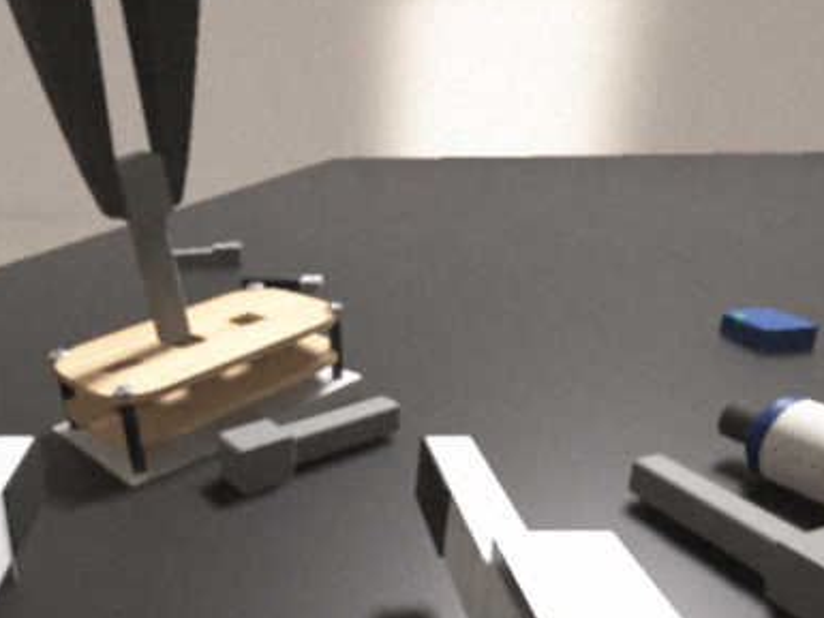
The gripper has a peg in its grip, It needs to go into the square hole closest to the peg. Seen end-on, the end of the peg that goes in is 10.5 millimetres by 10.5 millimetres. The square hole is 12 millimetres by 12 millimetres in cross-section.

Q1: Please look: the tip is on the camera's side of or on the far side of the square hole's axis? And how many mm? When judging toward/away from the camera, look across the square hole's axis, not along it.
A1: 1 mm to the far side
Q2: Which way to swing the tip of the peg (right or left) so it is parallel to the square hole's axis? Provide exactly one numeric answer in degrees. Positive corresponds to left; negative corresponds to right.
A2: 4
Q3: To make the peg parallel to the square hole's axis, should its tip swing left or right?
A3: left
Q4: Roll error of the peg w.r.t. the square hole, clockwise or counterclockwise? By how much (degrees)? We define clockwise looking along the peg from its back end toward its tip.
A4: Unclear from this view: somewhere between 37° clockwise and 3° clockwise. A closer look or another angle would help.
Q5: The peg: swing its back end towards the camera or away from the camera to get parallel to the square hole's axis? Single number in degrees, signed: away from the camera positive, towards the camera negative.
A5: 2
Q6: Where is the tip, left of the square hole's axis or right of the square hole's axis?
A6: left
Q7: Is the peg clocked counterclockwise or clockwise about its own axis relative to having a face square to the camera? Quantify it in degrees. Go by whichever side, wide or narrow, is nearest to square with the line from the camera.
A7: Hard to tell from this view: somewhere between 7° clockwise and 27° counterclockwise. I'd look again from closer, or from another side.
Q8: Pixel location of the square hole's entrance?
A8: (187, 341)
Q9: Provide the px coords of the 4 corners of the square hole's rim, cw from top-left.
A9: (164, 342), (191, 332), (210, 339), (182, 350)
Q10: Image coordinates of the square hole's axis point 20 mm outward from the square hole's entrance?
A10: (178, 287)
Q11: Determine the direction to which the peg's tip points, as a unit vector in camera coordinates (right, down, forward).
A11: [0.17, 0.87, 0.46]
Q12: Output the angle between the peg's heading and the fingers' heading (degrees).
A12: 4
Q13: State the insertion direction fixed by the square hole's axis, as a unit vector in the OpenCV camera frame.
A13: [0.11, 0.90, 0.42]
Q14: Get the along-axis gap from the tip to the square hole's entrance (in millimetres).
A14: 2
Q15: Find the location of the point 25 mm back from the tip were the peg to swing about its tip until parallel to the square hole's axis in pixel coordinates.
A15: (162, 268)
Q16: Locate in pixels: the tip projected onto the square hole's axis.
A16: (186, 335)
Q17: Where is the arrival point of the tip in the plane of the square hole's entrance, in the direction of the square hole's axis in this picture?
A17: (175, 342)
